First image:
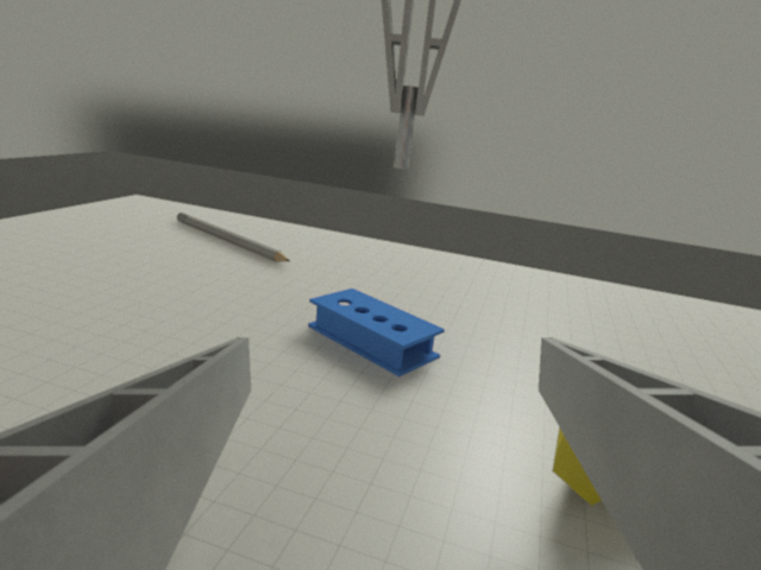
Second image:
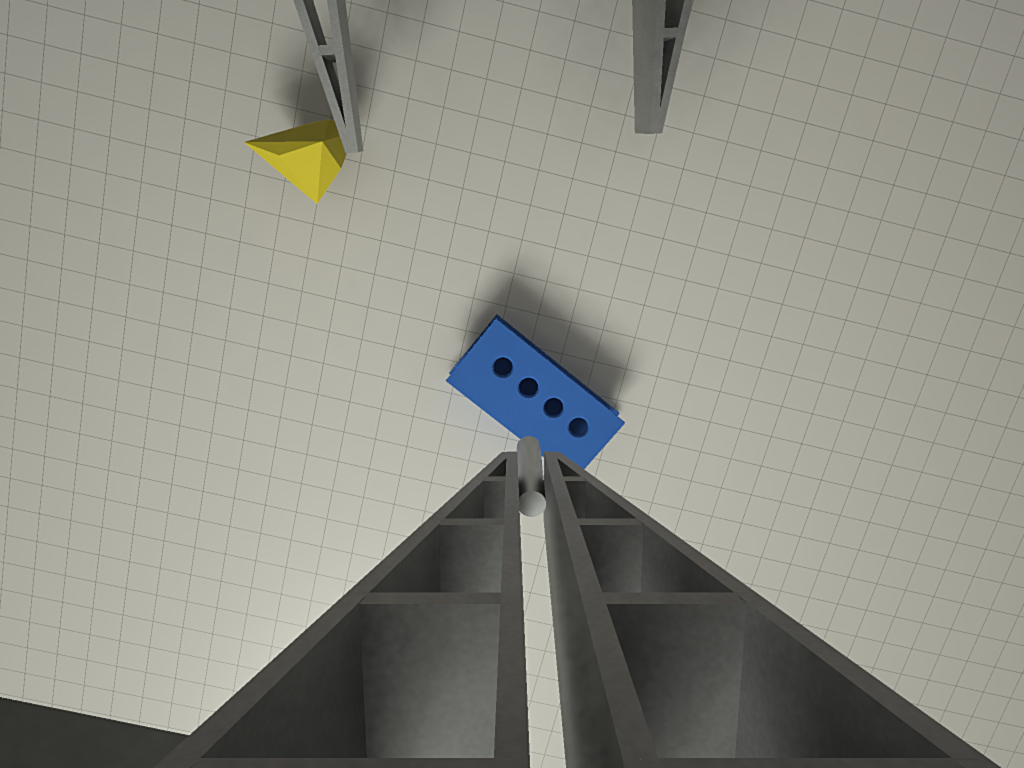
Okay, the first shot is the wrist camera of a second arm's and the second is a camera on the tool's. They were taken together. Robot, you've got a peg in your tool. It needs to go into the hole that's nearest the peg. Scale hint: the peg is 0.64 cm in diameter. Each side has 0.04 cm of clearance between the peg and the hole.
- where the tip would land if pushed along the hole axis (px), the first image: x=383, y=319
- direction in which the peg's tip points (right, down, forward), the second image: [0.00, -0.29, 0.96]
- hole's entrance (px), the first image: x=379, y=318
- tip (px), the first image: x=401, y=168
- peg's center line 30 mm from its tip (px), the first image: x=410, y=94
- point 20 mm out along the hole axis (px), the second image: x=529, y=400
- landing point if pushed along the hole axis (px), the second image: x=523, y=387
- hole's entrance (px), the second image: x=528, y=387
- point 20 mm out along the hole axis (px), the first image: x=384, y=278

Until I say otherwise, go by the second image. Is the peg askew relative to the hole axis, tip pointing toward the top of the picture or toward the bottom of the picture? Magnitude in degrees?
up, 4°

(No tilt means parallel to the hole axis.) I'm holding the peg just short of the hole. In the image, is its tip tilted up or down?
Up

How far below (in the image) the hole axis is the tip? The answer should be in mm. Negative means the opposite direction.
0

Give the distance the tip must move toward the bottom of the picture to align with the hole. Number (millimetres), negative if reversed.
0

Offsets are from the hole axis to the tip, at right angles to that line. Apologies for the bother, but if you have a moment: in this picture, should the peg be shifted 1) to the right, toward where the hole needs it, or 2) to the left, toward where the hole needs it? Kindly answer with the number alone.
1

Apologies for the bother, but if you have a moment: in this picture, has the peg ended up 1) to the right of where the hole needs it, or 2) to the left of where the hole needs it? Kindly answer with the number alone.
2
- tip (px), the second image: x=528, y=447
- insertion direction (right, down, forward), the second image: [0.00, -0.22, 0.97]
